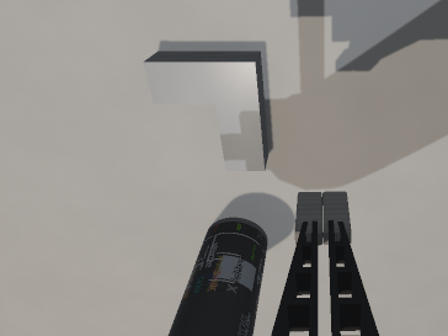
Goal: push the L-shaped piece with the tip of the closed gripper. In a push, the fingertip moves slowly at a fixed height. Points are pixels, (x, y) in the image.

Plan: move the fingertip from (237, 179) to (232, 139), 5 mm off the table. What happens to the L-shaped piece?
It slides along with almost no turn.
